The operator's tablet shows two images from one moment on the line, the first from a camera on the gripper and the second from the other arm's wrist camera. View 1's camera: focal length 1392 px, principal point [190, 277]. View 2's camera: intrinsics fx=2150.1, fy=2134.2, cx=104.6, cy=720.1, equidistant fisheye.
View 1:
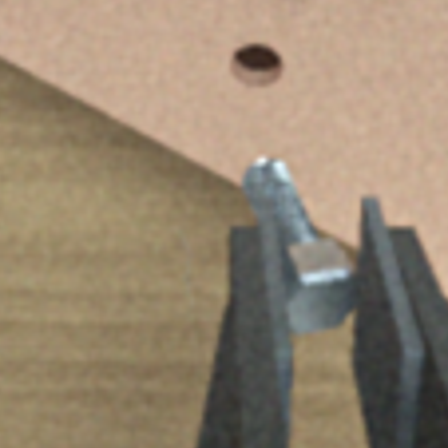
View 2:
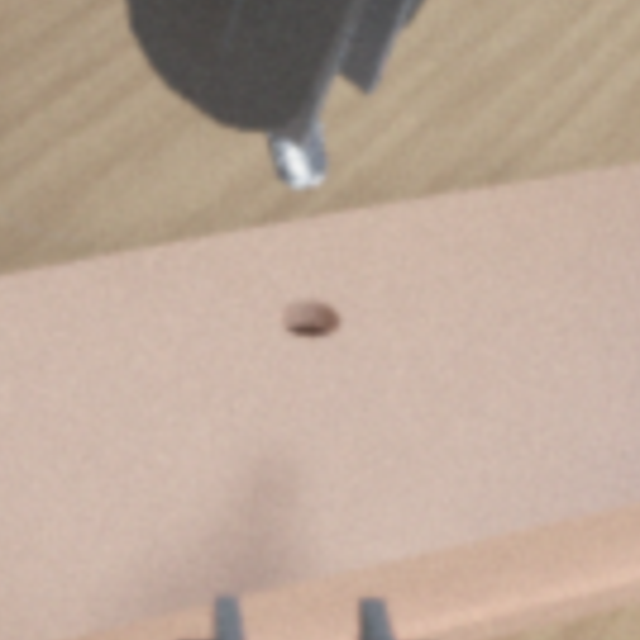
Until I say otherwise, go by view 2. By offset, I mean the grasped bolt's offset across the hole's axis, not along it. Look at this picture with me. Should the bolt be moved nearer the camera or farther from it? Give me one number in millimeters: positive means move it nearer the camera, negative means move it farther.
-1.6 mm

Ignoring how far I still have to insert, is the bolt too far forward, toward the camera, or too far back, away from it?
It's too far forward.

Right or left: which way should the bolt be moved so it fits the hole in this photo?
right

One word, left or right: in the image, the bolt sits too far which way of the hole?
left

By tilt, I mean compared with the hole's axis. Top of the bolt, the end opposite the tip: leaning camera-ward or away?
Camera-ward

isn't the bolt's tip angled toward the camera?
no

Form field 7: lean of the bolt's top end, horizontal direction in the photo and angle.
Left, 11°

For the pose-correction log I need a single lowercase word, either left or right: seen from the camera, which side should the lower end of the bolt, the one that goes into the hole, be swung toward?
left
